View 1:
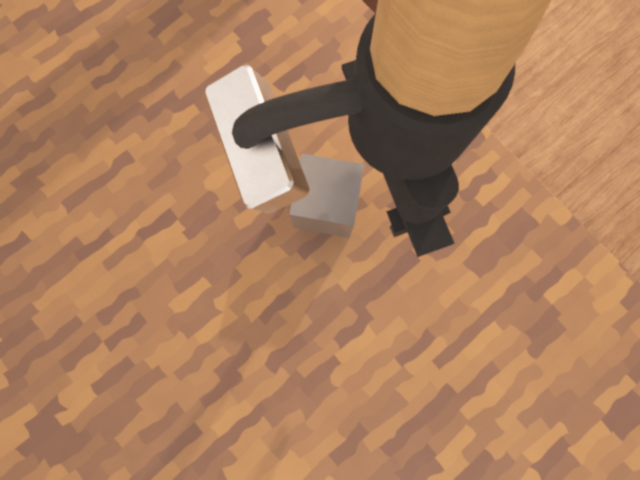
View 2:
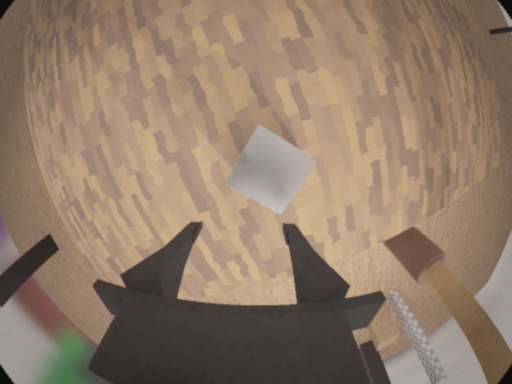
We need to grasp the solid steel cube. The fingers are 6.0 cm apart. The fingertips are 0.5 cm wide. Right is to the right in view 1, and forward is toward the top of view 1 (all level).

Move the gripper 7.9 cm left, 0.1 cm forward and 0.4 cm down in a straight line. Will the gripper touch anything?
No.
